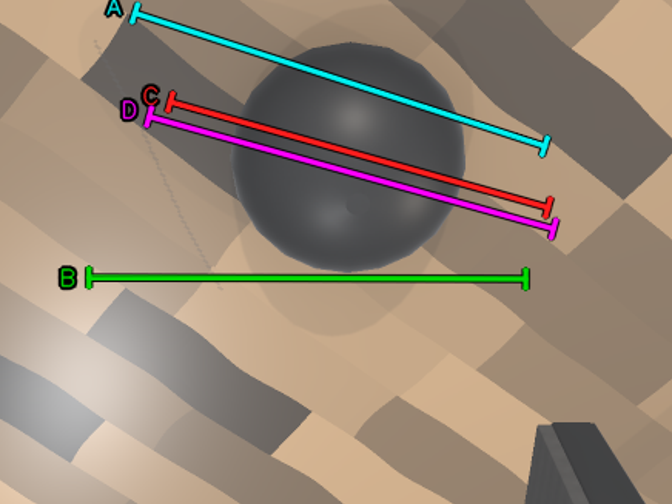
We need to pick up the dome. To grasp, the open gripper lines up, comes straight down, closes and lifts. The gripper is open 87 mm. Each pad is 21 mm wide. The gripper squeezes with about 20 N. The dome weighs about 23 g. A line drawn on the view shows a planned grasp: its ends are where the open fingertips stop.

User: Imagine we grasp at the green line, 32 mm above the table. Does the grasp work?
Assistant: No.
